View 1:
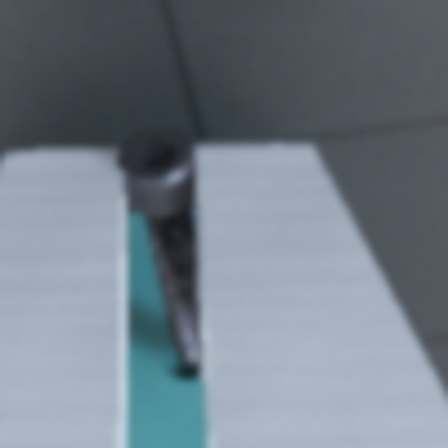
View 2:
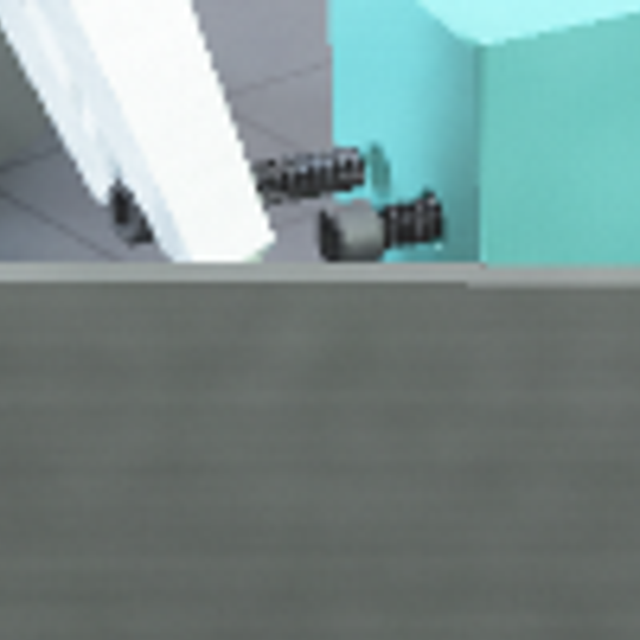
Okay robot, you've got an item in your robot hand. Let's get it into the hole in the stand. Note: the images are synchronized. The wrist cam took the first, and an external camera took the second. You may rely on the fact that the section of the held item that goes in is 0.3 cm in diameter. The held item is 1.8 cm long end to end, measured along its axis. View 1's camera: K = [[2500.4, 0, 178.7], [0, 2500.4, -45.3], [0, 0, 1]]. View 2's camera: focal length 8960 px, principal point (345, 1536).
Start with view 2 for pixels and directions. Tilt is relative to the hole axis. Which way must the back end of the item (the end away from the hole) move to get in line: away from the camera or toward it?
Away from the camera
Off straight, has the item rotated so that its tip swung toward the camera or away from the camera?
Away from the camera
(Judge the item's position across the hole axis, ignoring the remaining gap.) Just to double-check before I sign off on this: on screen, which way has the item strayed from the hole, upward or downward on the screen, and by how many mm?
Upward, 0.7 mm
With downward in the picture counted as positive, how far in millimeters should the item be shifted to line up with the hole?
+0.7 mm
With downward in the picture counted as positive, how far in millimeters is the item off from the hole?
-0.7 mm
